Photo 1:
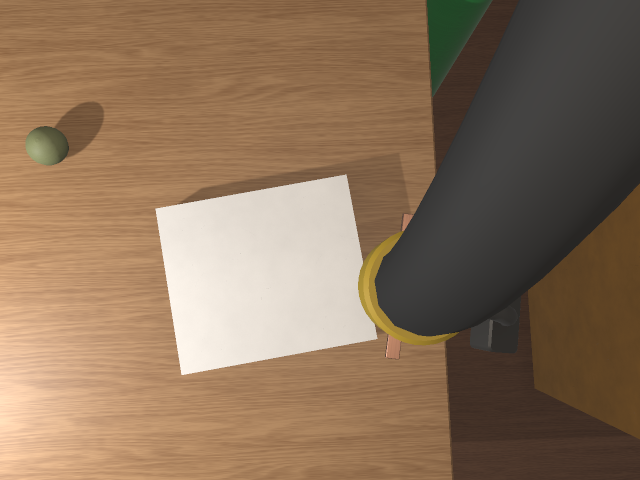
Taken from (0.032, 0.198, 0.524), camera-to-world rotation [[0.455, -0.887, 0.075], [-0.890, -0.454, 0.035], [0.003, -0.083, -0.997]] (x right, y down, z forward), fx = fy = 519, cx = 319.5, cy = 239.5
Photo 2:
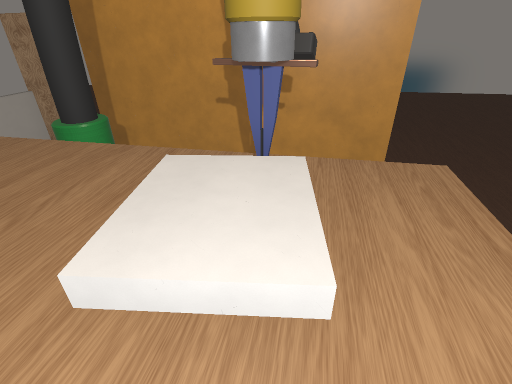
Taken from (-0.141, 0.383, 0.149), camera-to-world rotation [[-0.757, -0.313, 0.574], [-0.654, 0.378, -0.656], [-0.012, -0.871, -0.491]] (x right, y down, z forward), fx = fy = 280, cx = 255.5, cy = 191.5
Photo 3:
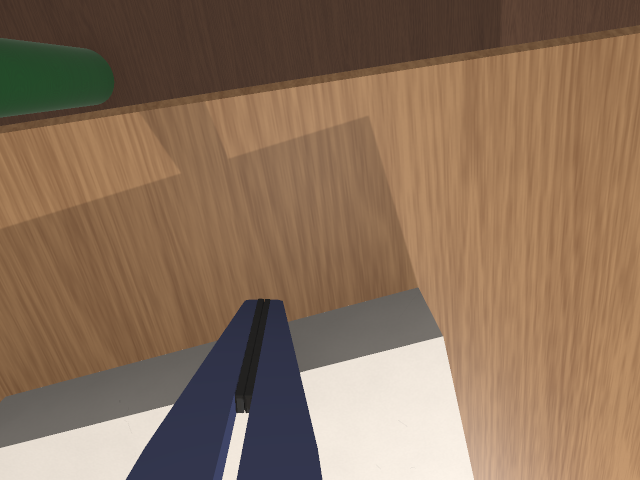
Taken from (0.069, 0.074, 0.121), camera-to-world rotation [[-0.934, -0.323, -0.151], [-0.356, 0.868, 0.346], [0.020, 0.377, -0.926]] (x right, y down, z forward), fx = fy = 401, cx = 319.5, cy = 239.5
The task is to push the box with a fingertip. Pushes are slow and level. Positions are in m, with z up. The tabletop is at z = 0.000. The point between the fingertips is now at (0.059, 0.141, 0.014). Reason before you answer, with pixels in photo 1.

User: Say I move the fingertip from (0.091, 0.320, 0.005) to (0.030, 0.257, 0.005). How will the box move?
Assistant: Center of mass: (266, 273)
Path: (237, 176) to (264, 257)
Looking along the push, its line passes 0.002 m left of the center of mass.
That leaves almost no lever to turn it.
Answer: It slides along with almost no turn.
